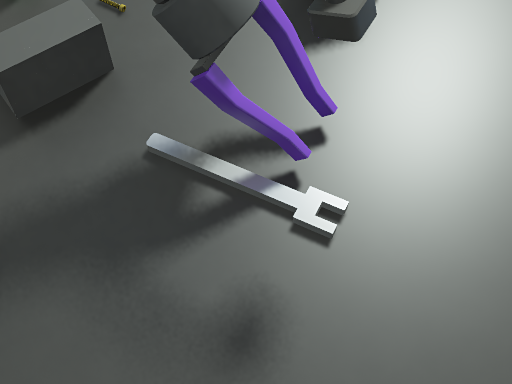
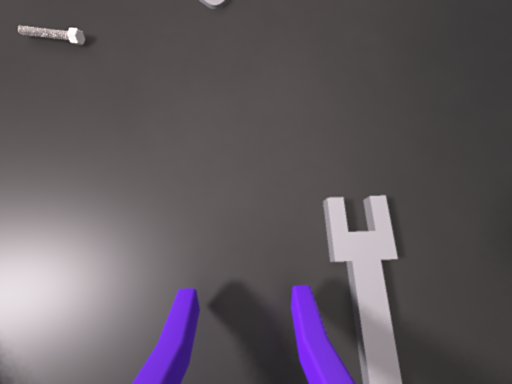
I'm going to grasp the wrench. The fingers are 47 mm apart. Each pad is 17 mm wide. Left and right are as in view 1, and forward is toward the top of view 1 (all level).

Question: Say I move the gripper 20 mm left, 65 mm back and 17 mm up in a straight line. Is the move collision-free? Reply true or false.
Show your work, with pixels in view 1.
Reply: Path of the gripper's tip: [316, 133] to [297, 183]
Height above the table: 16 mm to 33 mm
Nothing is in the way.
Answer: true
